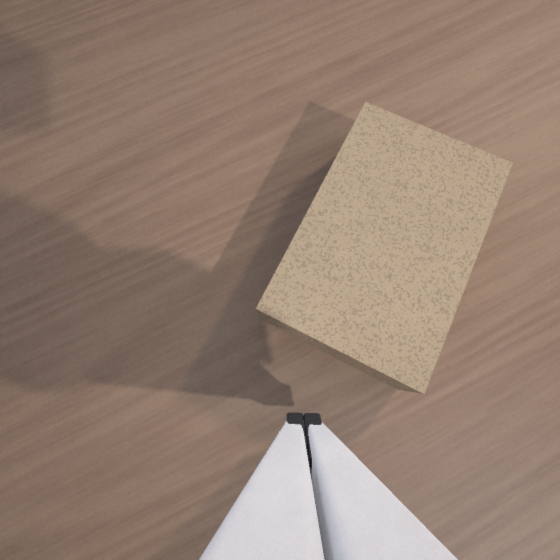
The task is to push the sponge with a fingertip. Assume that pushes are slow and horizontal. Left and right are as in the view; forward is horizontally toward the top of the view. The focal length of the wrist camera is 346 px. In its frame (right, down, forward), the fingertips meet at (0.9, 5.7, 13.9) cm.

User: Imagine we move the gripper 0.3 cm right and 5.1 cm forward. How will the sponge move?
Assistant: It slides, and turns clockwise by about 10° (seen from above).
